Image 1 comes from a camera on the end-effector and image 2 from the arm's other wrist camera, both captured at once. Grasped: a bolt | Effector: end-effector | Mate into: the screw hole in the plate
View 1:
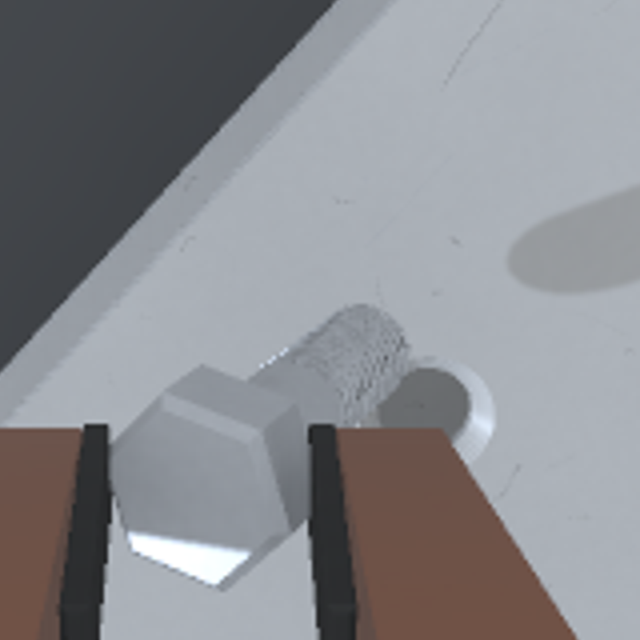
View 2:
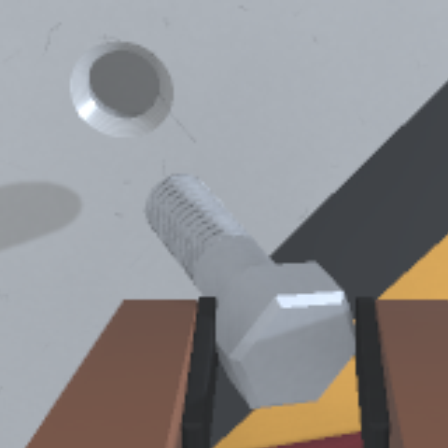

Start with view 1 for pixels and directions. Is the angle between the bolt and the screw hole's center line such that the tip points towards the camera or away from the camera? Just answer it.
away
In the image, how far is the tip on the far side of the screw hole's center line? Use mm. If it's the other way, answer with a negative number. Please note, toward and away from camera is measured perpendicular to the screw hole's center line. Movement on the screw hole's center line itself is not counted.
-8.4
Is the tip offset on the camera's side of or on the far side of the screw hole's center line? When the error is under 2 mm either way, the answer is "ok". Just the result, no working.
camera's side
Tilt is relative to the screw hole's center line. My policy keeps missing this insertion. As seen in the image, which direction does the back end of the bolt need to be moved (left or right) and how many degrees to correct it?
Right, 25 degrees
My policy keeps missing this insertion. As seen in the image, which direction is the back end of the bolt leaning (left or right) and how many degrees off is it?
Left, 25 degrees
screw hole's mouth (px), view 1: [427, 419]
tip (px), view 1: [366, 349]
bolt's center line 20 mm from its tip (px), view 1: [222, 470]
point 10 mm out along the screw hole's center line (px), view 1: [445, 486]
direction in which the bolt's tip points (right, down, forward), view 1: [0.44, -0.36, 0.82]
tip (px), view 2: [176, 203]
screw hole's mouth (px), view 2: [121, 90]
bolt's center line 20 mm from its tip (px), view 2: [277, 327]
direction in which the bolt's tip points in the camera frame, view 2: [-0.44, -0.52, 0.73]
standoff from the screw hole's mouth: 6.5 mm
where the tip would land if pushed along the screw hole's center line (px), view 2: [181, 169]
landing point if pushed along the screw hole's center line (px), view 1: [358, 312]
